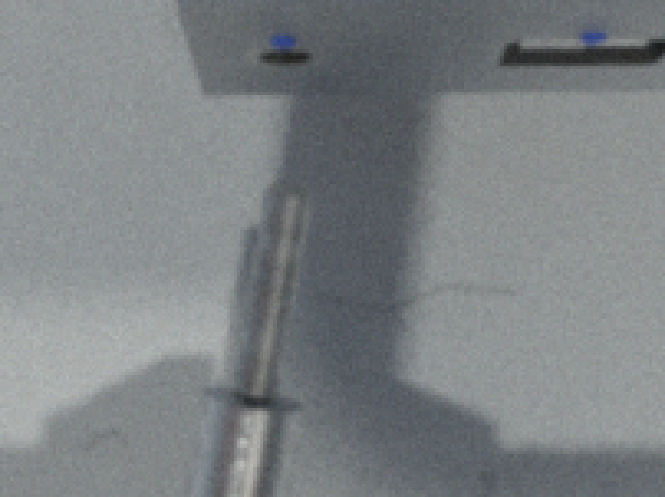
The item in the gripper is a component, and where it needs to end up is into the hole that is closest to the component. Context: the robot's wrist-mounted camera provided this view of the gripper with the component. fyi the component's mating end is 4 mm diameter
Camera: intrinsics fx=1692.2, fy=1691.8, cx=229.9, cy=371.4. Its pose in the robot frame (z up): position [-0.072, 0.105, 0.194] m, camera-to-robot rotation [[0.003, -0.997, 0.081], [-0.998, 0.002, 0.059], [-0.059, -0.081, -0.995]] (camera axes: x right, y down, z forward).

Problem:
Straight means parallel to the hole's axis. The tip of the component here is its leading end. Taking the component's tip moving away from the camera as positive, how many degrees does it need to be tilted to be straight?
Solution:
14°
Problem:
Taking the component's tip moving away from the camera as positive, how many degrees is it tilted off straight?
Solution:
-14°
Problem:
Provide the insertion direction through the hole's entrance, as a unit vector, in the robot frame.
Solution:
[1.00, 0.00, 0.00]
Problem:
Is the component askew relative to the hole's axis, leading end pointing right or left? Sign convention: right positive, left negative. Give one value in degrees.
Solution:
10
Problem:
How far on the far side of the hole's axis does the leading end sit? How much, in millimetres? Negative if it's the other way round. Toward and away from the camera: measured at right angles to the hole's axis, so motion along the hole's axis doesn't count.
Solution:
-1
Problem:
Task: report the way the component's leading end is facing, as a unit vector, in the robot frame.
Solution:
[0.95, -0.18, 0.24]
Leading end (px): (290, 185)
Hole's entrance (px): (285, 56)
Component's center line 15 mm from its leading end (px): (259, 364)
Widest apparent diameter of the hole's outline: 55 px
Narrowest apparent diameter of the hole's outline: 15 px
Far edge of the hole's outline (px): (285, 64)
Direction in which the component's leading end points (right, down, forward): [0.17, -0.97, -0.17]
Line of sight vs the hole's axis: 75°
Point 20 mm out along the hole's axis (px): (285, 297)
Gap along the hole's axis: 11 mm
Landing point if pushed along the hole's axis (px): (290, 54)
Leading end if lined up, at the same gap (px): (285, 187)
